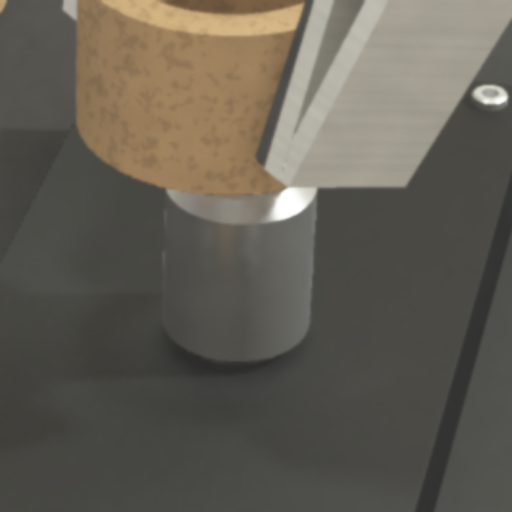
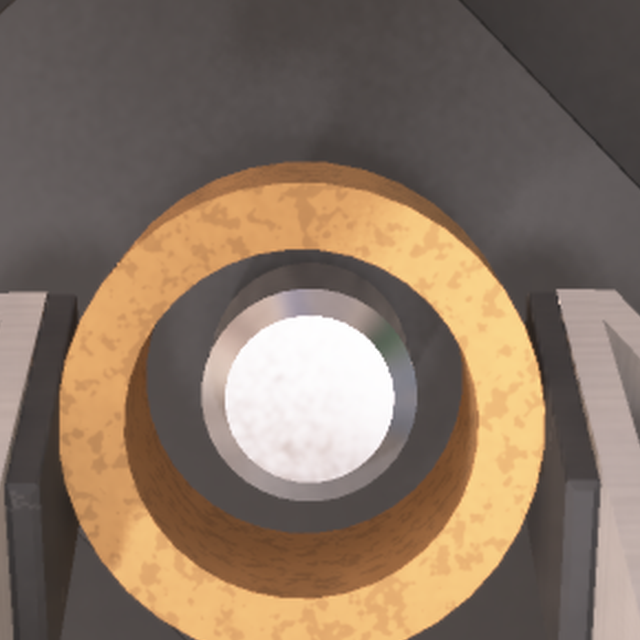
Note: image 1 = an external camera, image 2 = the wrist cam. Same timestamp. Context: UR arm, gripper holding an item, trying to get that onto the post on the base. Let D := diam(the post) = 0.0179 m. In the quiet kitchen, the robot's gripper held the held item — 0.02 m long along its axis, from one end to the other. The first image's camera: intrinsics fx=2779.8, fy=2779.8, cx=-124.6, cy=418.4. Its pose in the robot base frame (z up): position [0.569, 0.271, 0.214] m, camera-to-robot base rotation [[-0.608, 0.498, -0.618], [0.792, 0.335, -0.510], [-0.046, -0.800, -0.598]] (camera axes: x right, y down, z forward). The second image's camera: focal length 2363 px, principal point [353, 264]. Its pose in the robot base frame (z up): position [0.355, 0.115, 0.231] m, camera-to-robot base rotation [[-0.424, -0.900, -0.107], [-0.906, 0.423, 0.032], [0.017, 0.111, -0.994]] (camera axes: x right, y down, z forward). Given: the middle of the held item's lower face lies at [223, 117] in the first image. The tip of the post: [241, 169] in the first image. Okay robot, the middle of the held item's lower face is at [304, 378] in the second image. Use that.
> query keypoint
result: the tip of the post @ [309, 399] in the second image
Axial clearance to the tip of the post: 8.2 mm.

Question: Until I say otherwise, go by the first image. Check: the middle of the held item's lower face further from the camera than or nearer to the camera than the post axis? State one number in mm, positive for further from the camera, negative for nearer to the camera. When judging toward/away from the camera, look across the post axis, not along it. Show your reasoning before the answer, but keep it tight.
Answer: Leading end at [223, 117], post at [241, 169]
Gap along the axis ≈ 8.2 mm
Pushed straight on, it lands at [221, 177]
Its miss has a component of 9.2 px nearer to the camera
Scale that way ≈ 4.5 px/mm
Offset = 9.2 / 4.5 = 2.0 mm
Final answer: -2.0
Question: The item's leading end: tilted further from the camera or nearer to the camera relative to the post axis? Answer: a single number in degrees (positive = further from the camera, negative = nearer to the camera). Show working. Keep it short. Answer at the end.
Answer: If it were straight, the item would be seen about 59° from end-on
It's seen about 59° from end-on
Its back end leans 59 - 59 = 0°
Final answer: 0
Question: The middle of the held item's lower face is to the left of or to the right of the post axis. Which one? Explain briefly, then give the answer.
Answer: Leading end at [223, 117], post at [241, 169]
Gap along the axis ≈ 8.2 mm
Pushed straight on, it lands at [221, 177]
Its miss has a component of 20.1 px to the left
Scale that way ≈ 8.56 px/mm
Offset = 20.1 / 8.56 = 2.3 mm
Final answer: left
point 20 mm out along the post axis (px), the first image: [247, 18]
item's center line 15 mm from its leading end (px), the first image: [227, 2]
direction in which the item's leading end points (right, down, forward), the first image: [0.04, 0.80, 0.60]
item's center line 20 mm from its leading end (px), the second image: [301, 424]
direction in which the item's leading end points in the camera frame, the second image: [-0.01, -0.12, 0.99]
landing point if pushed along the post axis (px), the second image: [304, 362]
